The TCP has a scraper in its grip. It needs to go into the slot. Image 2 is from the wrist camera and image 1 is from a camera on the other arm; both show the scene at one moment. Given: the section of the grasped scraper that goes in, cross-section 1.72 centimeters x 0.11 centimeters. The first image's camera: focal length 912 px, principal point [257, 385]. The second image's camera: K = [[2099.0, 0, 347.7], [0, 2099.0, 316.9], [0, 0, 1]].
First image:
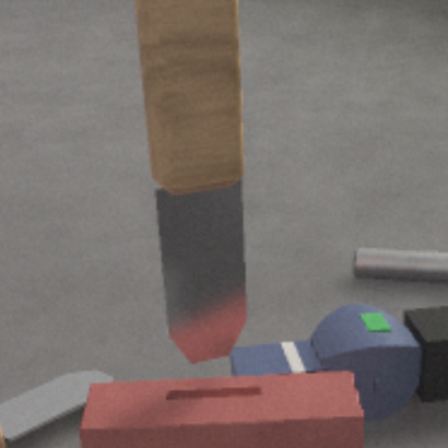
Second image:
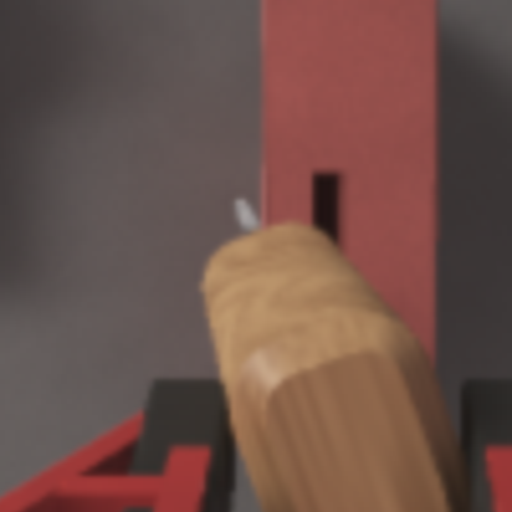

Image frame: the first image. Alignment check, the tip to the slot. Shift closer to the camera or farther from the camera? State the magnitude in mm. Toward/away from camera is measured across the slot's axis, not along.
7.4 mm closer

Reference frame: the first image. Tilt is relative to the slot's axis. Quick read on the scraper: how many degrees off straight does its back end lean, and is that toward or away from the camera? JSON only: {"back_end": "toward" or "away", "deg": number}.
{"back_end": "toward", "deg": 3}

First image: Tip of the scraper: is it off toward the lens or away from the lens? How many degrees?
Away from the lens, 3°

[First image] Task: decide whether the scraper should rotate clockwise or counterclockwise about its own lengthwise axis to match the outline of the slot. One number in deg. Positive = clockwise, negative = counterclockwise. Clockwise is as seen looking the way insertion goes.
19

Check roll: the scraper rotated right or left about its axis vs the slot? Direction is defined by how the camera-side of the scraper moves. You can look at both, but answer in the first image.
right

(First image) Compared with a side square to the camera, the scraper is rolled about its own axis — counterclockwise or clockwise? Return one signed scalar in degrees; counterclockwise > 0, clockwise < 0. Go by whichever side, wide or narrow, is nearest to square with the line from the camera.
17

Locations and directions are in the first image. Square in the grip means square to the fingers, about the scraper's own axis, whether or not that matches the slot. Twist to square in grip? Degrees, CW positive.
+19°

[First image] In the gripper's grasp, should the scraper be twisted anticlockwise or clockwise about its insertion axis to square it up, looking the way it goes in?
Clockwise

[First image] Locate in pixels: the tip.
[209, 359]

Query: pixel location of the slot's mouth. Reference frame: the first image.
[214, 393]

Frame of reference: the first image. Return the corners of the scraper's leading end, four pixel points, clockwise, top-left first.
[190, 362], [228, 354], [228, 355], [191, 364]

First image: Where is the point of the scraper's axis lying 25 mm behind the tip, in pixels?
[202, 251]

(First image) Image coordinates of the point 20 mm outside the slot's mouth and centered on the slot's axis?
[208, 305]

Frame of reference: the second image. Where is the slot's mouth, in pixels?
[328, 258]

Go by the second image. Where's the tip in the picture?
[262, 269]

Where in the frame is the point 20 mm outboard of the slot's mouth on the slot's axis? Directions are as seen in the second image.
[334, 280]

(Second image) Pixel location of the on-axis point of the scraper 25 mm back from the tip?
[276, 298]

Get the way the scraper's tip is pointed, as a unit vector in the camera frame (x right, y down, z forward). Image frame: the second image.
[-0.09, -0.13, 0.99]

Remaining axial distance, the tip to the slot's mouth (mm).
4.1 mm

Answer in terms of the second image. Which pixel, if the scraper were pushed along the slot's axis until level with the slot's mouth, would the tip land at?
[262, 265]

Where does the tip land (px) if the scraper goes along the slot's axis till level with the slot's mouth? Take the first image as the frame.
[211, 376]
